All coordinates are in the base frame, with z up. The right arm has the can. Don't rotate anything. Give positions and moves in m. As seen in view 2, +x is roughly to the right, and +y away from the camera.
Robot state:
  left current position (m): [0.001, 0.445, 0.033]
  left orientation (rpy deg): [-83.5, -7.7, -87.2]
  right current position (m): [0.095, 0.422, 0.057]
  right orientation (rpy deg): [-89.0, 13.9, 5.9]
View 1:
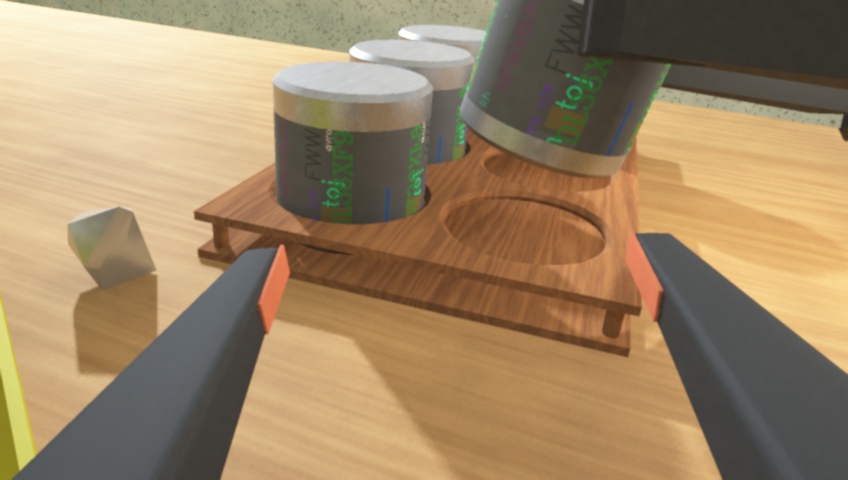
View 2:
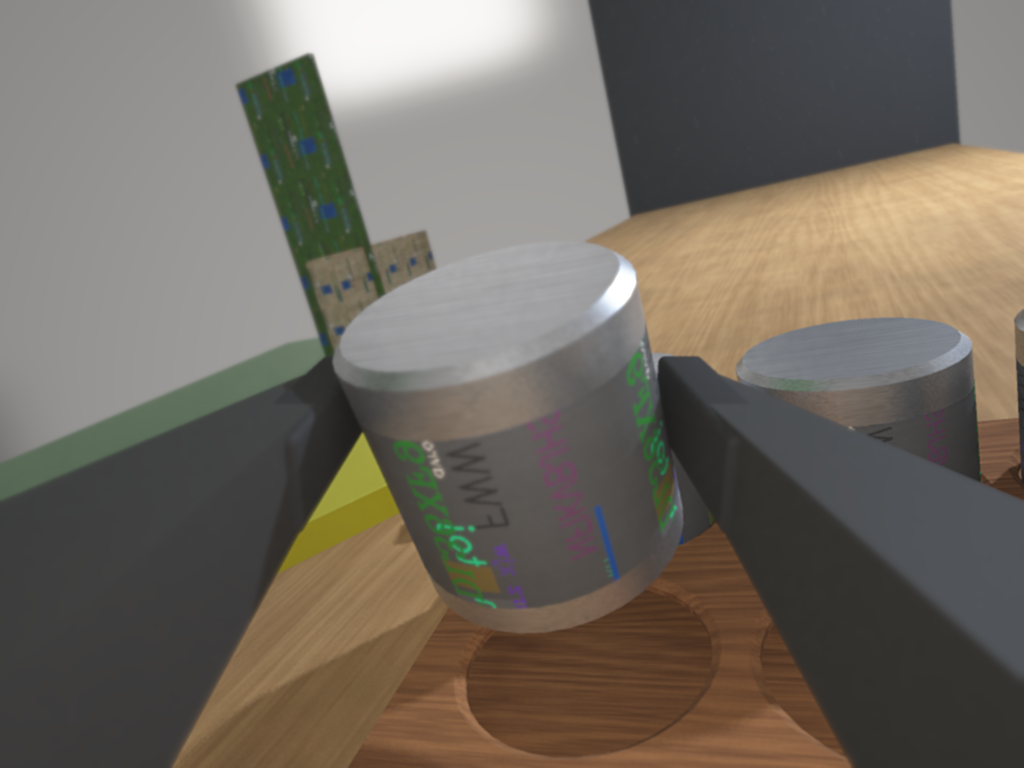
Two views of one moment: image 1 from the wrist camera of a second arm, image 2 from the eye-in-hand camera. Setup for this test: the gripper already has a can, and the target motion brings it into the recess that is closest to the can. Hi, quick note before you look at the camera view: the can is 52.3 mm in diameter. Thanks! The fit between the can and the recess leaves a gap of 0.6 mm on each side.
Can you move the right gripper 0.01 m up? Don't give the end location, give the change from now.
[0.000, 0.000, 0.010]
